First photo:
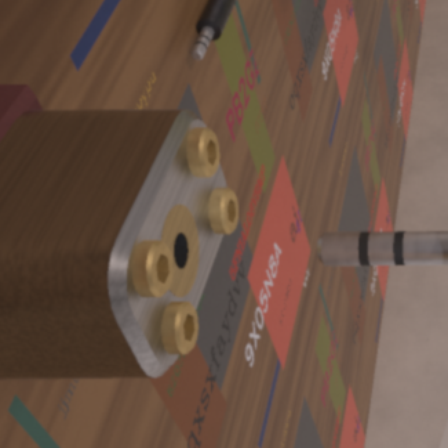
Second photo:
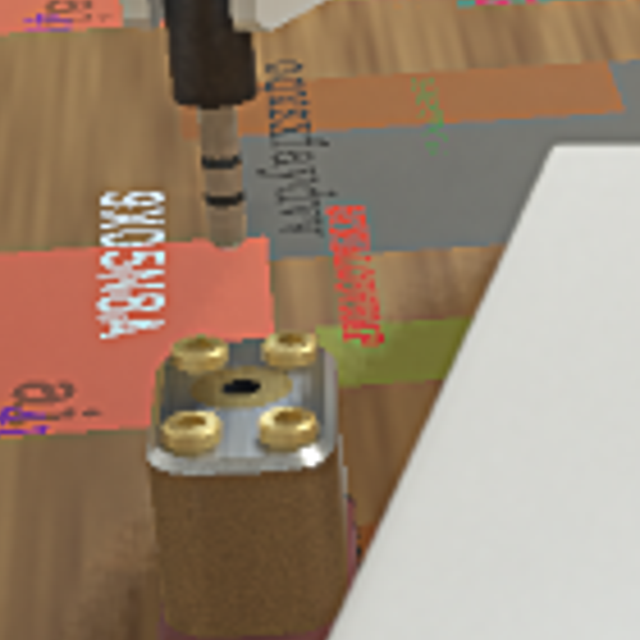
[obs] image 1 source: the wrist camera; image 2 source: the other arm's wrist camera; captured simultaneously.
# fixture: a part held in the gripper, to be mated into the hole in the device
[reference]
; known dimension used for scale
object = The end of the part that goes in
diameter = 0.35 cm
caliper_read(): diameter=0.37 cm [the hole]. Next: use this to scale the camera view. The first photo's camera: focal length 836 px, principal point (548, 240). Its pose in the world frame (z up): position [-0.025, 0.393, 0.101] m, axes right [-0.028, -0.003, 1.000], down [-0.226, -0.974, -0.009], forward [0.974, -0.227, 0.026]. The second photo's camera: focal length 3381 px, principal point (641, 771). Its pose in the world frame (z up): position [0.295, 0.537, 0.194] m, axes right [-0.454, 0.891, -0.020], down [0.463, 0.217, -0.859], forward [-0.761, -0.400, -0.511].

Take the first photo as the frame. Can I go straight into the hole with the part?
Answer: Yes. It's lined up and straight, so guide it straight in.
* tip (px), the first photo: (320, 249)
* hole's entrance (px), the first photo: (180, 250)
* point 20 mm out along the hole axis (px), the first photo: (378, 248)
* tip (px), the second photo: (228, 244)
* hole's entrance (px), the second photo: (241, 388)
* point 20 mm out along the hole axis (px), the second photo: (223, 181)
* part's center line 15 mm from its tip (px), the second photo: (214, 83)
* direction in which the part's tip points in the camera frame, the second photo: [0.02, 0.86, 0.51]
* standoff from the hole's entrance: 14 mm
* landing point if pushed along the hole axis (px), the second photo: (241, 388)
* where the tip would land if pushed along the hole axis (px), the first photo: (180, 250)
